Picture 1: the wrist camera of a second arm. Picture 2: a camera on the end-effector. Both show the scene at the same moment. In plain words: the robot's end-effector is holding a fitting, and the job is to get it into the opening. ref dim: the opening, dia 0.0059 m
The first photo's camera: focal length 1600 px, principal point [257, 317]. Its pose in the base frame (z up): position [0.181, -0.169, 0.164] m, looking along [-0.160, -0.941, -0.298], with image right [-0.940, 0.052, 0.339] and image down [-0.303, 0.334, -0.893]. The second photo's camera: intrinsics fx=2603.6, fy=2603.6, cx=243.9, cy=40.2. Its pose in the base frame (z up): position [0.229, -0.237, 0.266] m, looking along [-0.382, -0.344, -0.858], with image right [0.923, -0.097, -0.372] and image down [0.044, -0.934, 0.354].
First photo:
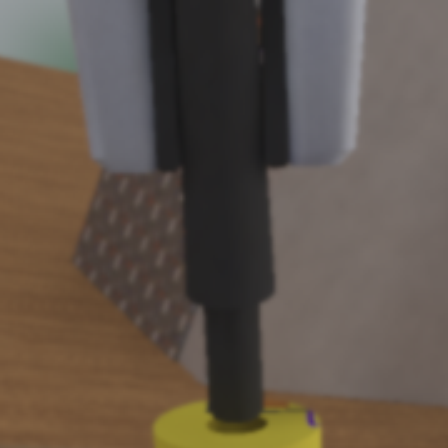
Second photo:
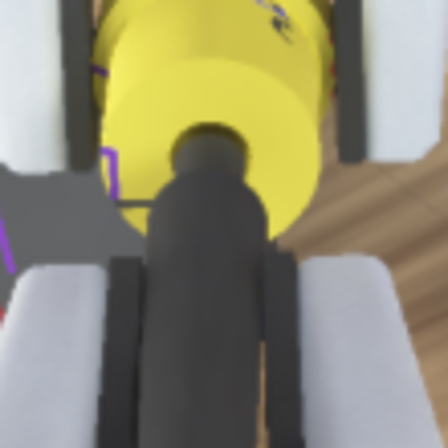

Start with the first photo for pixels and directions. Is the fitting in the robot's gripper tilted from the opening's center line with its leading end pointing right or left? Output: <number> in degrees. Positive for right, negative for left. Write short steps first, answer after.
Leading end at [236, 410]
30 mm back along its center line: [221, 106]
If it were straight, that would be at [226, 95]
The difference has a component of 5.4 px left
At about 11.26 px/mm, that's 5.4 / 11.26 = 0.5 mm
Its back end leans asin(0.5 / 30) = 1° that way, so its leading end points right
Answer: +1
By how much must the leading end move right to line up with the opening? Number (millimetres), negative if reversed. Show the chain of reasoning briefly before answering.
Leading end at [236, 410], opening at [236, 424]
Gap along the axis ≈ 1.3 mm
Pushed straight in, it lands at [237, 423]
Its miss has a component of 0.2 px right
Scale that way ≈ 10.49 px/mm
Offset = 0.2 / 10.49 = 0.0 mm
Answer: 0.0
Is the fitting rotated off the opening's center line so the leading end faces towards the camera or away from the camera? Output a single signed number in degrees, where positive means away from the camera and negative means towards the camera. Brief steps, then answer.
If it were straight, the fitting would be seen about 71° from end-on
It's seen about 63° from end-on
Its back end leans 71 - 63 = 8° towards the camera, so its leading end points away from the camera
Answer: +8
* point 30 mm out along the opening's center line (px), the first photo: [226, 109]
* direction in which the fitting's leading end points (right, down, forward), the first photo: [0.04, 0.91, 0.41]
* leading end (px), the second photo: [210, 168]
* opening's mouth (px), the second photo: [210, 158]
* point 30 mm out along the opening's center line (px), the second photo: [201, 380]
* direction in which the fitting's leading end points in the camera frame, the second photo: [0.00, -0.27, 0.96]
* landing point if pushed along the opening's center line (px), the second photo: [210, 160]
